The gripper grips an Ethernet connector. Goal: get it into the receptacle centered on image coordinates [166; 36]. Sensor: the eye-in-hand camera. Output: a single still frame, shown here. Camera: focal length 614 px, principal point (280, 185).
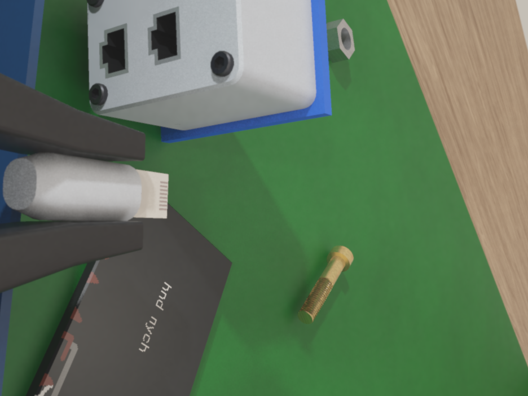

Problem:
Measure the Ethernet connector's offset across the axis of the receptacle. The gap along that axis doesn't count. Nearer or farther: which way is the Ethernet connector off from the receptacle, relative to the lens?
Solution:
Nearer
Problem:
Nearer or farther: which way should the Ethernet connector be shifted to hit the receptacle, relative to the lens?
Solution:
Farther
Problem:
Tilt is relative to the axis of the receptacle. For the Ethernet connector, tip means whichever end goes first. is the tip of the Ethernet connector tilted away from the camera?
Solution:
yes
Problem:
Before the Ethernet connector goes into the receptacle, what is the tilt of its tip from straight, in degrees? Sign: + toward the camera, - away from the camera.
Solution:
-9°
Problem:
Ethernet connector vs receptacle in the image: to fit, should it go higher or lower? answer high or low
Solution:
high
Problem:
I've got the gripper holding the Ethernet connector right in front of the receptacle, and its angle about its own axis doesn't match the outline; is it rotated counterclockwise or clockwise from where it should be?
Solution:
It's rotated 5° clockwise from where it should be.
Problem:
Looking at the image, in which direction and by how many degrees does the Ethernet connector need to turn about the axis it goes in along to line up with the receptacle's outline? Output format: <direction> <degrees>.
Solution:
counterclockwise 5
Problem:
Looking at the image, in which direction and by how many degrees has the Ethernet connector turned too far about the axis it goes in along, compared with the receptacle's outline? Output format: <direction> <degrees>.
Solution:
clockwise 5
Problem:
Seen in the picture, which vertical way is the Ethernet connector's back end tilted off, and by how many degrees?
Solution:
Up, 3°
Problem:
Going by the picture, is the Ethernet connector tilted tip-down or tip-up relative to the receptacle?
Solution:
tip-down
